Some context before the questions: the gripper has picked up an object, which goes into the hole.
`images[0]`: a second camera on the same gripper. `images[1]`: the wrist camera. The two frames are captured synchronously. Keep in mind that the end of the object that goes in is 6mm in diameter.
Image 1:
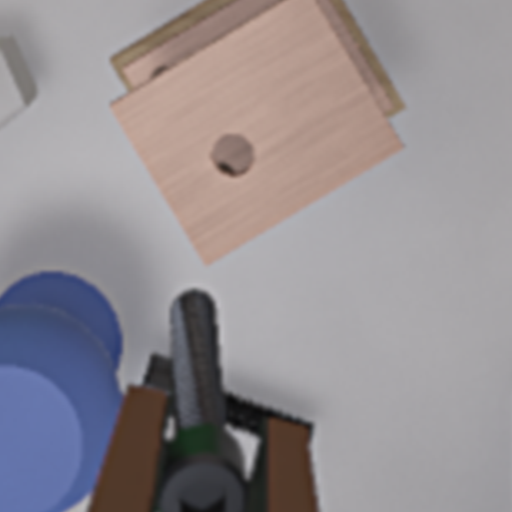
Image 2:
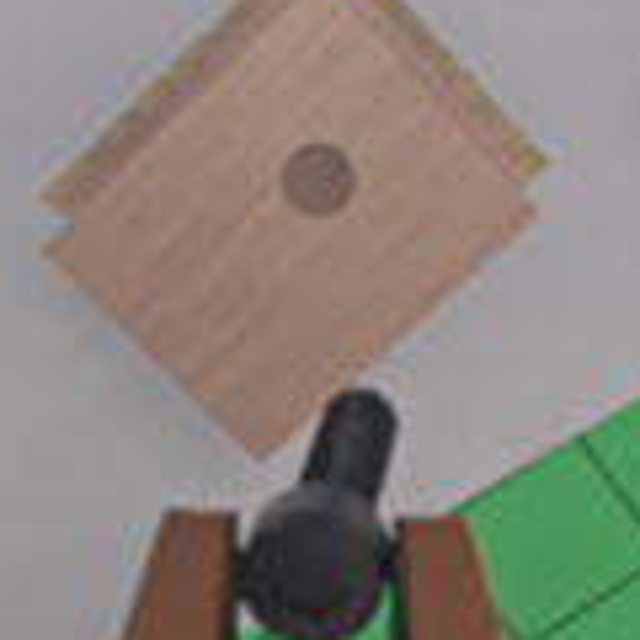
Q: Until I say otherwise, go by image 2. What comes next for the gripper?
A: Swing the object's rear end 6 deg right and 3 deg down in the image, pivoting on its tip. Shift the object 3.6 mm left and 3.7 mm up in the image. Then guide it straight in.
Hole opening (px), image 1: (233, 155)
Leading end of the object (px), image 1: (193, 310)
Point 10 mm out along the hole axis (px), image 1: (230, 180)
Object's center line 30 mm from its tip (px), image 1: (201, 488)
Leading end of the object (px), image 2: (360, 422)
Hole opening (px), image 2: (318, 179)
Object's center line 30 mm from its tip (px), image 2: (313, 571)
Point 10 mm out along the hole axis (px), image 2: (317, 206)
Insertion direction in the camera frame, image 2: [-0.02, -0.47, 0.88]
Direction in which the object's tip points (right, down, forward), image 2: [0.09, -0.43, 0.90]
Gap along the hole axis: 57.9 mm
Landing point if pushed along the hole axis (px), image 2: (354, 216)
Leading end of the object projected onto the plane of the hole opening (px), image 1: (216, 129)
